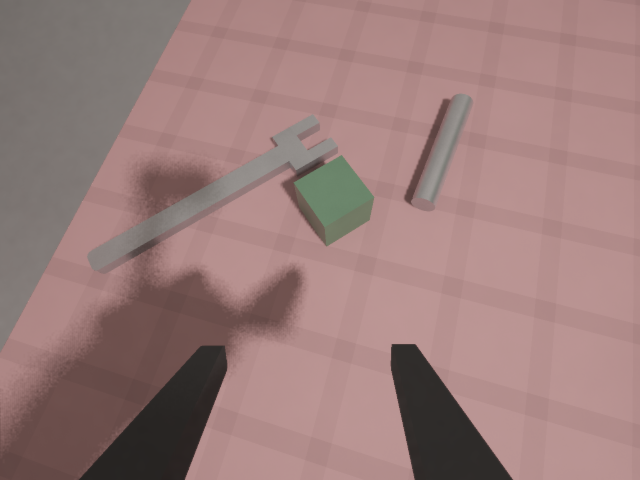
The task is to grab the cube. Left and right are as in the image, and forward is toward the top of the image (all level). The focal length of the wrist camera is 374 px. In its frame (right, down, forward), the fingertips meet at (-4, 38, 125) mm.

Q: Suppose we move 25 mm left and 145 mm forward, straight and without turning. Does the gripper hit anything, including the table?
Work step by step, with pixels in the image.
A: Path of the gripper's tip: (307, 355) to (258, 31)
Height above the table: 121 mm to 121 mm
Nothing is in the way.
Answer: No
